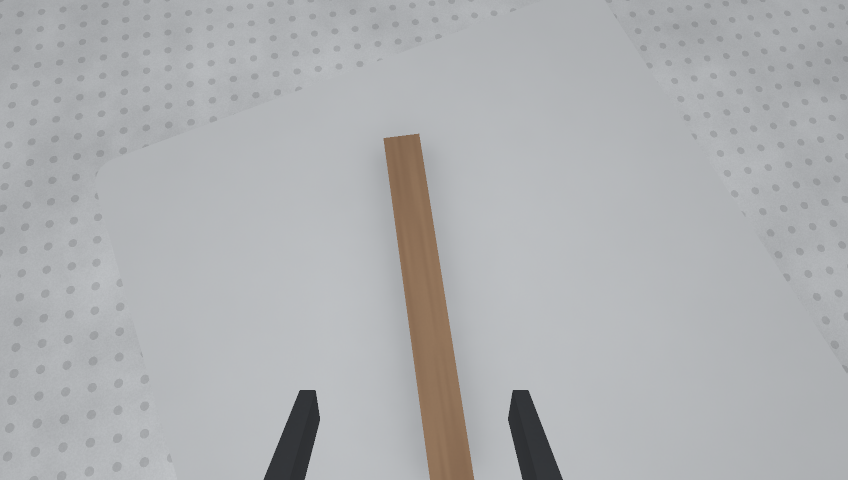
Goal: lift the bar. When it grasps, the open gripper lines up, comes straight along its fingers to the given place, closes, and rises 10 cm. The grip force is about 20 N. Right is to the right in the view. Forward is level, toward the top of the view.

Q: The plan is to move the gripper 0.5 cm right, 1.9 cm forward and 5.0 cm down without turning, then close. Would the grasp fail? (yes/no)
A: no

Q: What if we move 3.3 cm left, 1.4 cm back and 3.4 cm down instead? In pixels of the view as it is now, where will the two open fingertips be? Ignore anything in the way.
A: [254, 426] and [410, 425]
